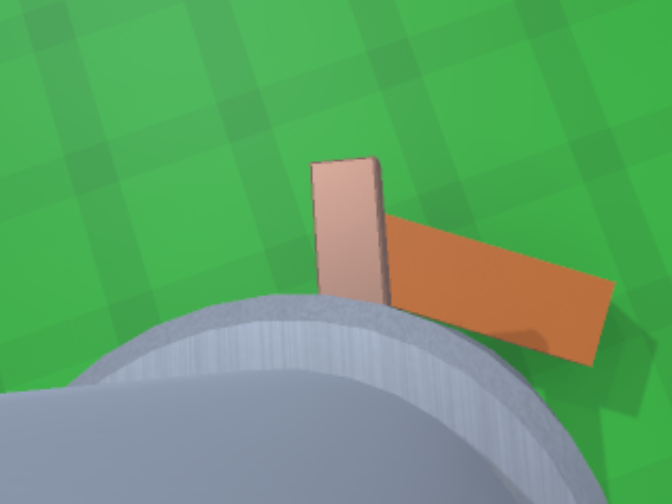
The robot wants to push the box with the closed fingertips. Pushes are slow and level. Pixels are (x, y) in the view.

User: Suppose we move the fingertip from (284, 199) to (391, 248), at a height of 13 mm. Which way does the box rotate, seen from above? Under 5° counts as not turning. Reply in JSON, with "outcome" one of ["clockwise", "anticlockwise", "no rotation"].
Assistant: {"outcome": "no rotation"}
